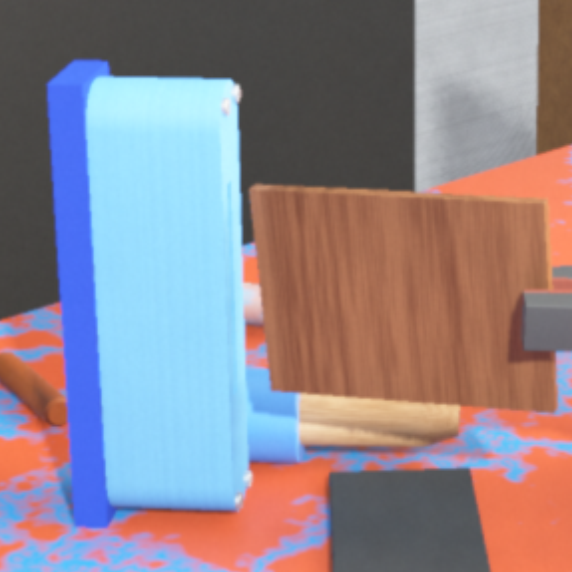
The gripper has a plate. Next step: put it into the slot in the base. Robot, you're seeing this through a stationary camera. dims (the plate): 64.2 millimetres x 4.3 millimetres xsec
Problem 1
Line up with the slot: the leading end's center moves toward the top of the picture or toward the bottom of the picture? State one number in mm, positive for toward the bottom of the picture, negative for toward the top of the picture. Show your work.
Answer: Leading end at (262, 289), slot at (232, 289)
Gap along the axis ≈ 8.9 mm
Pushed straight in, it lands at (232, 288)
Its miss has a component of 0.3 px toward the top of the picture
Scale that way ≈ 3.39 px/mm
Offset = 0.3 / 3.39 = 0.1 mm
=> 0.1

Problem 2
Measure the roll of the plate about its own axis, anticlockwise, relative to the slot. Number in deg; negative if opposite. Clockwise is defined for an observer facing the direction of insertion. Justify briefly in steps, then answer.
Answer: Across its leading end, its midline runs from (251, 186) to (273, 388)
Matched to the slot, that would run from (254, 184) to (270, 390)
So it's rolled about 4° anticlockwise
=> 4

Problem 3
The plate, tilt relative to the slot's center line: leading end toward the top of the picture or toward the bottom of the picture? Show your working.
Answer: Leading end at (262, 289)
50 mm back along its center line: (423, 299)
If it were straight, that would be at (431, 294)
The difference has a component of 5.6 px toward the bottom of the picture
At about 3.44 px/mm, that's 5.6 / 3.44 = 1.6 mm
Its tail end leans asin(1.6 / 50) = 2° that way, so its leading end points toward the top of the picture
=> Up

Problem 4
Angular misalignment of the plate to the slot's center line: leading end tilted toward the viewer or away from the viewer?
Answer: Away
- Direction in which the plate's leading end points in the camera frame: [-0.96, -0.05, 0.28]
